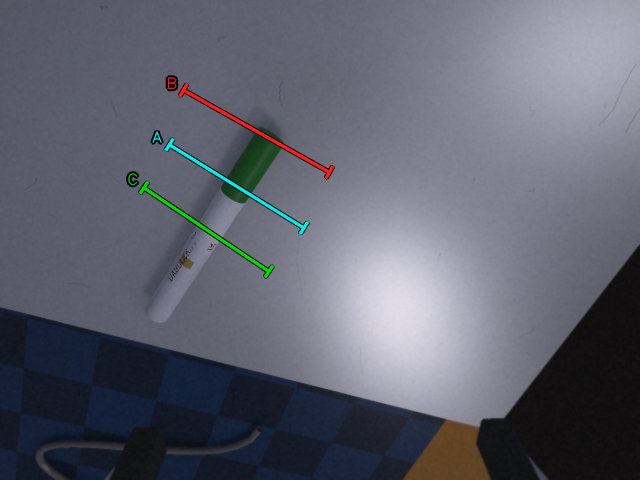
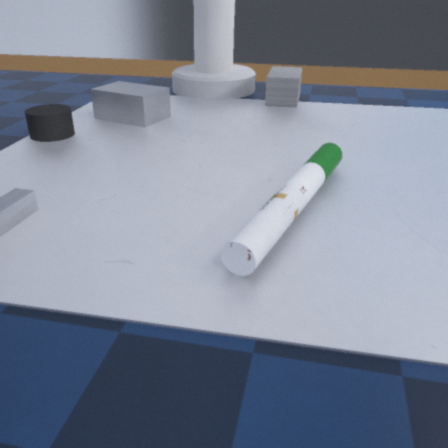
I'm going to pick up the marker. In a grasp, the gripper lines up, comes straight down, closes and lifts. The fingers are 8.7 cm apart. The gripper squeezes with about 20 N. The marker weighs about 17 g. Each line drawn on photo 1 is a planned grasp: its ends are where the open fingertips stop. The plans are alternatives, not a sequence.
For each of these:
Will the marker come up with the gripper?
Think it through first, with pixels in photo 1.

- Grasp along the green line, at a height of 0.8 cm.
Open fingertips: (143, 187) and (268, 271)
Way in: clear.
The fingers overlap it by 0.9 cm from their tips.
Width at the pads: 1.6 cm
Once gripped, the pads press on it head-on.
Weight: about 17 g
Center of mass: (208, 233), 0.1 cm horizontally from the middle of where it's gripped
The pads can hold that.
Answer: Yes

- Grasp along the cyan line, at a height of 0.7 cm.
Open fingertips: (169, 144) and (303, 227)
Way in: clear.
The fingers overlap it by 0.9 cm from their tips.
Width at the pads: 1.5 cm
Once gripped, the pads press on it head-on.
Weight: about 17 g
Center of mass: (208, 233), 3.4 cm horizontally from the middle of where it's gripped
The pads can hold that.
Answer: Yes
